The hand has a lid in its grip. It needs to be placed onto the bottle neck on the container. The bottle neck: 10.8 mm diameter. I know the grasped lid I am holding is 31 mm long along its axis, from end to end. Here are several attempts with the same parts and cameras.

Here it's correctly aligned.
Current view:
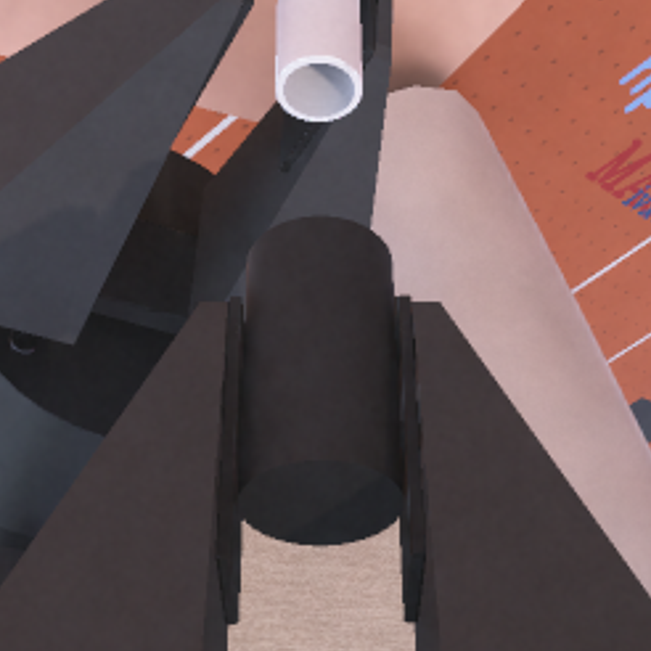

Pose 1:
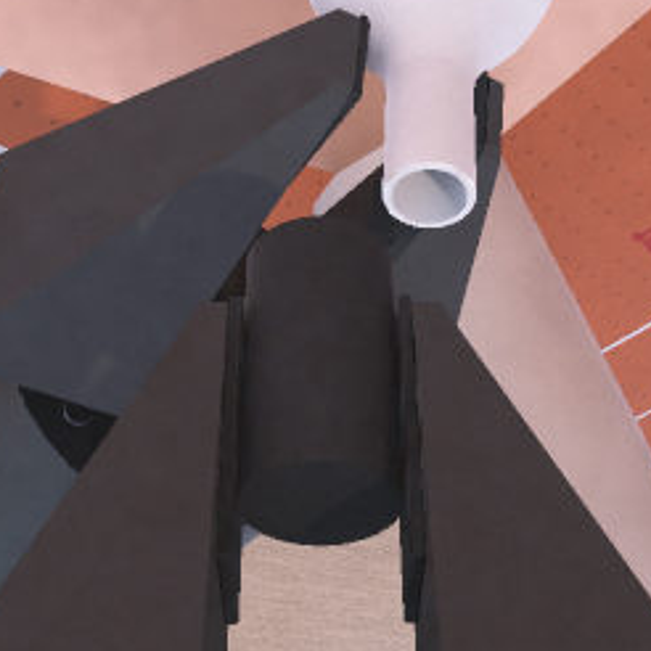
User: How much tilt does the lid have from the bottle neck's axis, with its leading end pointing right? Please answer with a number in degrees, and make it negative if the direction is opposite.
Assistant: -3.4
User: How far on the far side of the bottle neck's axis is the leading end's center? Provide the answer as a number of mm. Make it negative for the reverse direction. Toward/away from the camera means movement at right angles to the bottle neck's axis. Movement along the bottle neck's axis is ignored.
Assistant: -0.3
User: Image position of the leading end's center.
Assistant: (319, 263)
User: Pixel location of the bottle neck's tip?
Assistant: (429, 197)
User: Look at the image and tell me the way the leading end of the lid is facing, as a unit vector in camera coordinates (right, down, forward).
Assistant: [-0.01, -0.78, 0.62]

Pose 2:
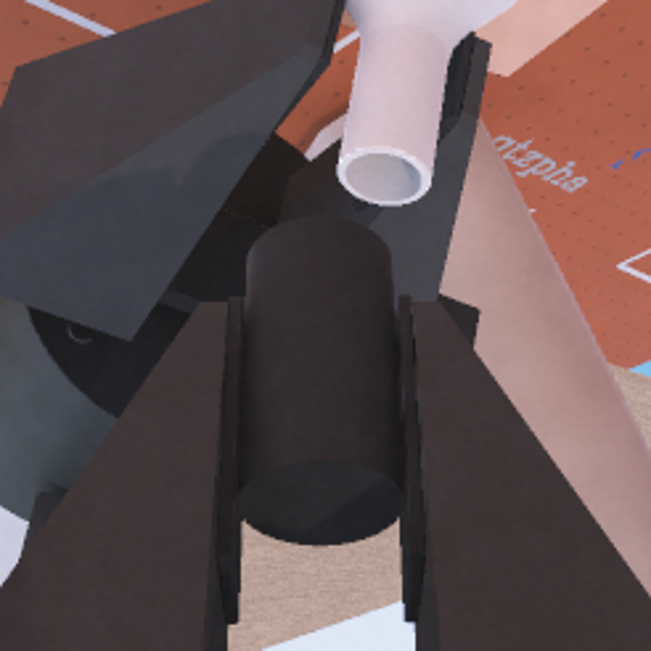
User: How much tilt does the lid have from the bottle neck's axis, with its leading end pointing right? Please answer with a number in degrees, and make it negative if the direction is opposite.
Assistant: -8.4
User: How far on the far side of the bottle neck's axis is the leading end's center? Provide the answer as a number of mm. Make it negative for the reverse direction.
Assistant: +1.3
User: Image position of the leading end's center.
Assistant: (319, 263)
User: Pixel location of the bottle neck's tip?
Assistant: (383, 177)
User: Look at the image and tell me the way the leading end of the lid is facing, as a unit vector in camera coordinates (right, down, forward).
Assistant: [-0.01, -0.78, 0.62]

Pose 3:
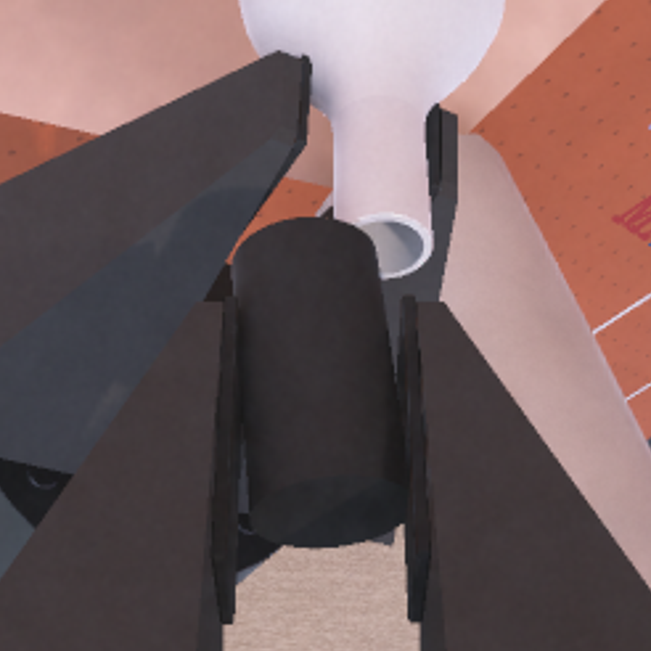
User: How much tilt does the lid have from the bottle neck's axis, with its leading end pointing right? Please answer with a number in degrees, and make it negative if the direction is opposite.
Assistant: -5.2
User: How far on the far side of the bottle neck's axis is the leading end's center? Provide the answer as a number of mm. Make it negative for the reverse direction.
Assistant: +0.5
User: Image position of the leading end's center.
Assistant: (304, 260)
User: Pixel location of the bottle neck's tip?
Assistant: (383, 248)
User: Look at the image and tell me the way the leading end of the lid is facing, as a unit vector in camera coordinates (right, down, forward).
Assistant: [-0.10, -0.83, 0.55]

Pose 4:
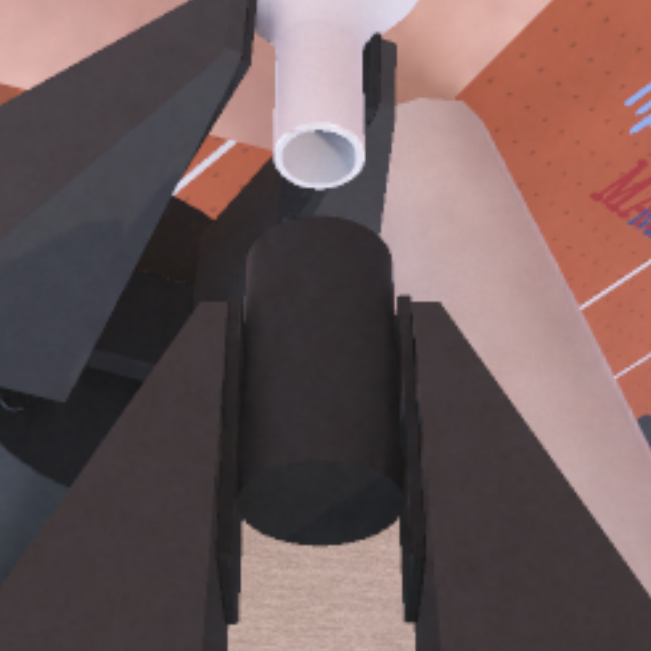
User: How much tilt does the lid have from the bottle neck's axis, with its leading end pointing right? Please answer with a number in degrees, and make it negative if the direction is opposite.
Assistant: -0.1
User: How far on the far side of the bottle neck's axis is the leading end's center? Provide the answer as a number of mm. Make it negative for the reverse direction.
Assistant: +0.1
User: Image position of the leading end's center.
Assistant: (319, 263)
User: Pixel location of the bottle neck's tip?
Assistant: (319, 157)
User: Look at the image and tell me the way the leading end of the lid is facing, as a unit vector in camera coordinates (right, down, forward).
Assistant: [-0.01, -0.78, 0.62]

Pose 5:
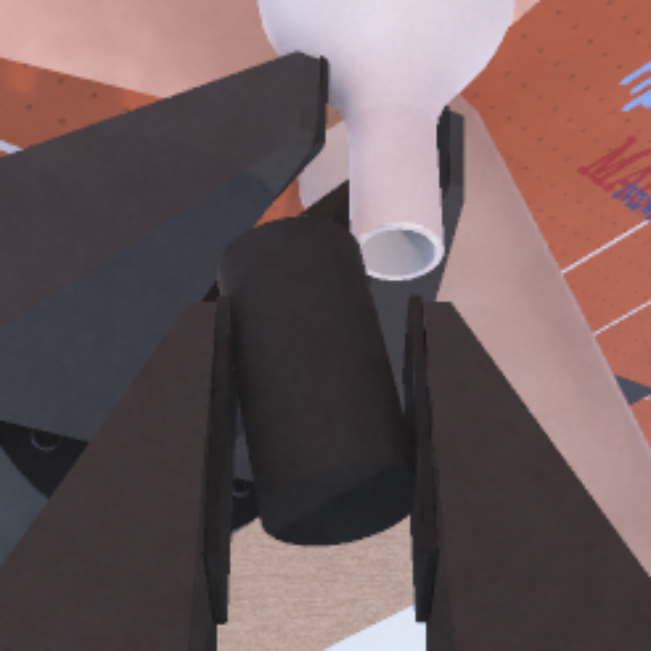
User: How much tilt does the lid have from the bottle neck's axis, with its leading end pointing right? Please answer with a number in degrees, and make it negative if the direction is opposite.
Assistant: -10.4
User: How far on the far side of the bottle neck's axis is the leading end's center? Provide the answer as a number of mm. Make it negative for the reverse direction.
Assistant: -5.7
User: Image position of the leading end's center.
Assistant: (288, 263)
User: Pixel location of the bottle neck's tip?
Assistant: (397, 253)
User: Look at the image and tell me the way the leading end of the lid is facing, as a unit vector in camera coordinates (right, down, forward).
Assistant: [-0.19, -0.79, 0.58]

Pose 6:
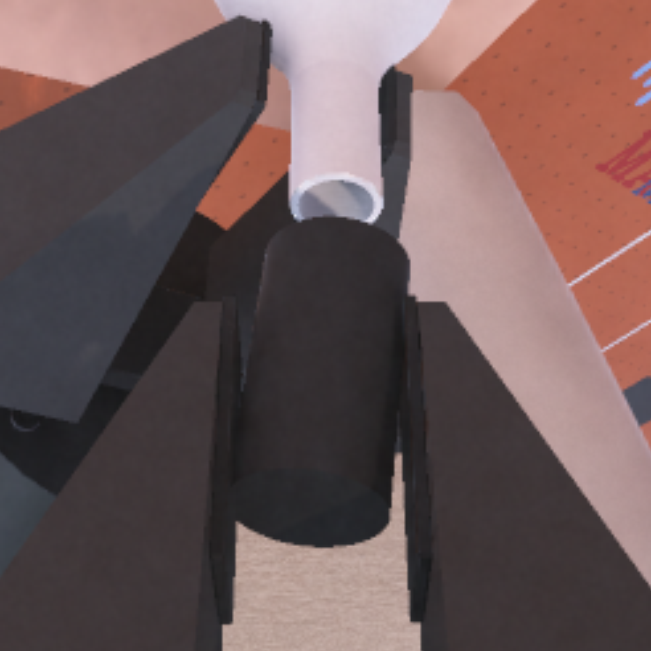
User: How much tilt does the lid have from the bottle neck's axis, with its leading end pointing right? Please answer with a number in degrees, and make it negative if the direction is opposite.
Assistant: +6.2
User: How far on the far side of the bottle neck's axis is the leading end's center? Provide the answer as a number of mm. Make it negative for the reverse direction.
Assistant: -3.1
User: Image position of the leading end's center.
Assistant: (338, 261)
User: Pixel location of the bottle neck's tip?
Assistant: (336, 205)
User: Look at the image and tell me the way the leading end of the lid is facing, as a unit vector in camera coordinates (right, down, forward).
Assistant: [0.10, -0.81, 0.58]

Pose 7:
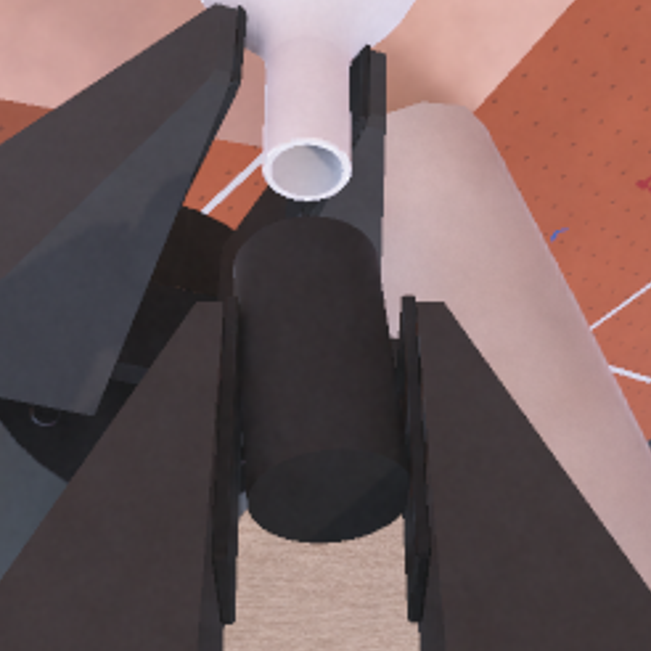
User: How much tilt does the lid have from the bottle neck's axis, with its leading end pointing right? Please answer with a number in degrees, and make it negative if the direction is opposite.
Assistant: -4.7
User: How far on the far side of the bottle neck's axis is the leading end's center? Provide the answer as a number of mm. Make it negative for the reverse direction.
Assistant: -4.3
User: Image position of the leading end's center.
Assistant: (305, 266)
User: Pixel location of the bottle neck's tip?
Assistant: (307, 171)
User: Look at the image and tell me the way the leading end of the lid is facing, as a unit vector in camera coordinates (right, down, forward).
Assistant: [-0.09, -0.75, 0.65]
